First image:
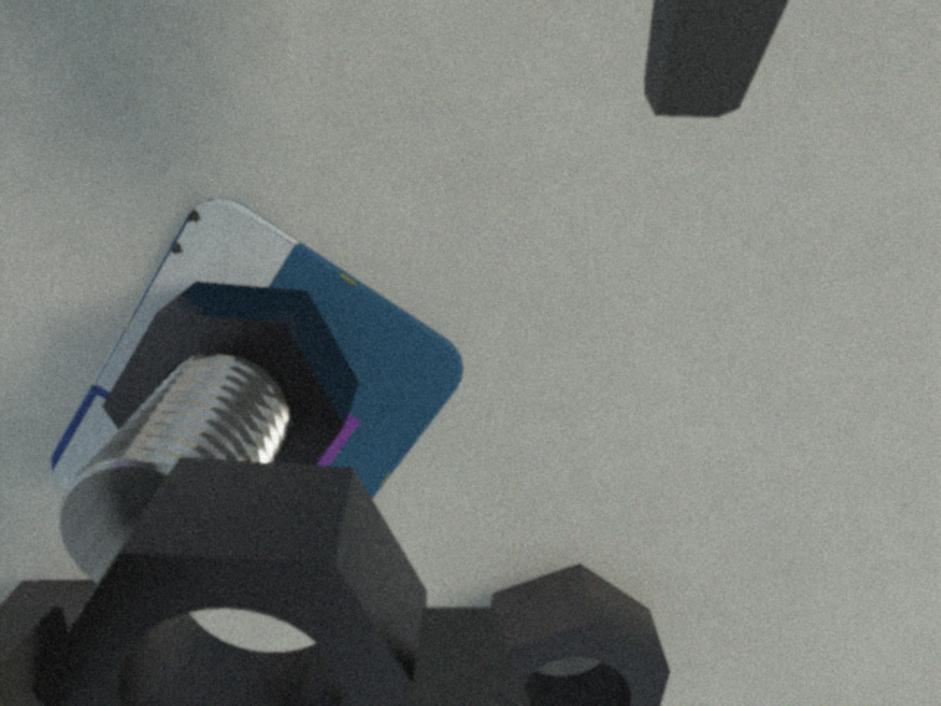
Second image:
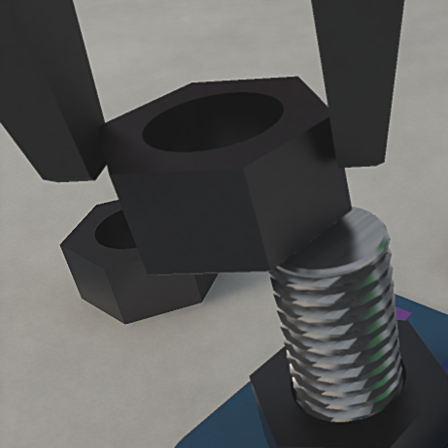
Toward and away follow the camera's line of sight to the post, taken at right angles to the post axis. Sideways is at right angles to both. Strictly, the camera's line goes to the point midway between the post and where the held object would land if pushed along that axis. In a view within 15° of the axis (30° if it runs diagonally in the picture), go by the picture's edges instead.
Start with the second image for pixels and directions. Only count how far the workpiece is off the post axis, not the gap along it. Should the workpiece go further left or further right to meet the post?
right
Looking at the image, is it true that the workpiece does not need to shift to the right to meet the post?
No
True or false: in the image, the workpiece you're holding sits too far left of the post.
True
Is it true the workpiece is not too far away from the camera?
No
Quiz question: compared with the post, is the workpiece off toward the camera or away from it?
Away from it
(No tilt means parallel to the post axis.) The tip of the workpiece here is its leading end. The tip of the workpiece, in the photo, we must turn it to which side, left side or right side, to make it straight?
left
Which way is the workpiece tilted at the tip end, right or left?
Right
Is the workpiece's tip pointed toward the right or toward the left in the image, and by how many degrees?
Toward the right, 2°
